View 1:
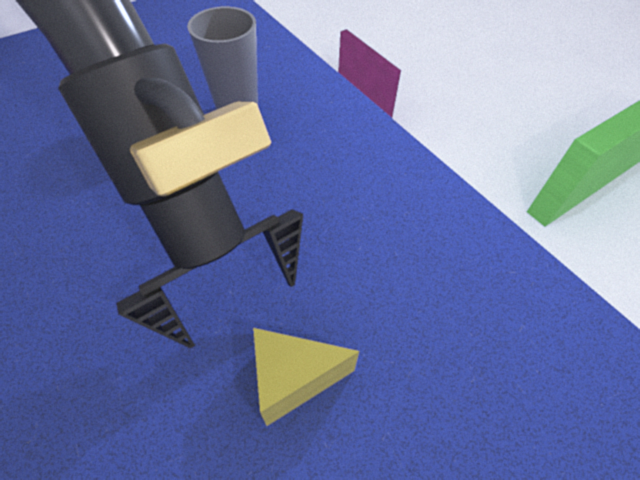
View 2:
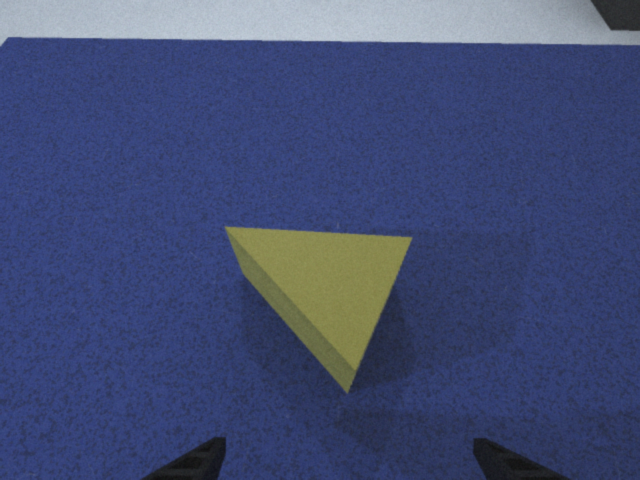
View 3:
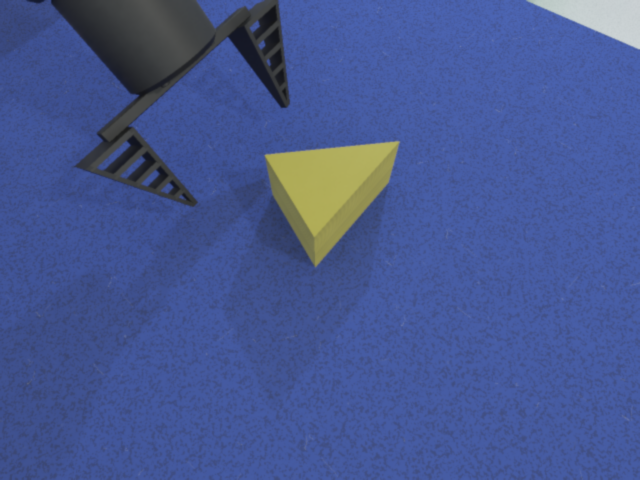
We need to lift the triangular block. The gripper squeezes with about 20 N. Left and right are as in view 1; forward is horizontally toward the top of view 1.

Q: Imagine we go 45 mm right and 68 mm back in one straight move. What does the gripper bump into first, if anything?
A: The triangular block
